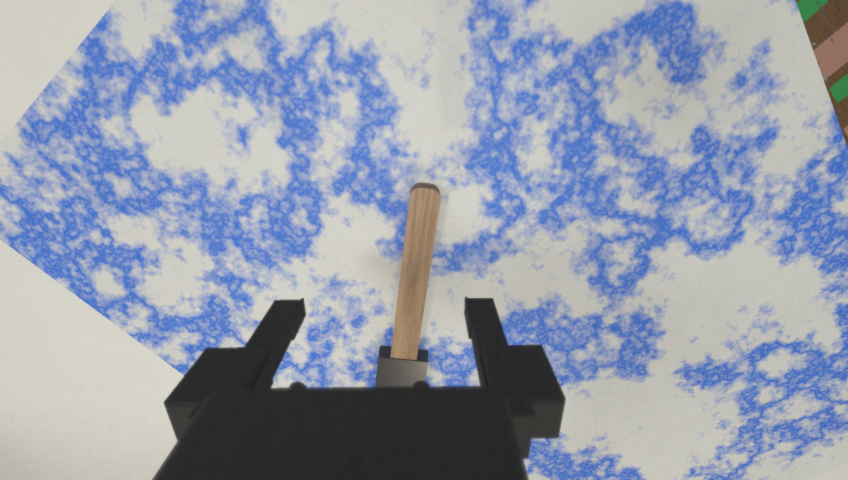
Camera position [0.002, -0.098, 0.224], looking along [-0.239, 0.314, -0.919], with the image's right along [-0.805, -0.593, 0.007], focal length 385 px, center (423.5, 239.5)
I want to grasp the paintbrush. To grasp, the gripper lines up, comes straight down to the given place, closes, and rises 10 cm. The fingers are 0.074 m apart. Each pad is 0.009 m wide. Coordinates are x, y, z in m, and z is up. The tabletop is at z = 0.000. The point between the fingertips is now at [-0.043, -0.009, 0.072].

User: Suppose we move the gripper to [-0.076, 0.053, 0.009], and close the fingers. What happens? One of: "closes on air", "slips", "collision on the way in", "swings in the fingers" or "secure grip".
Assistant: secure grip
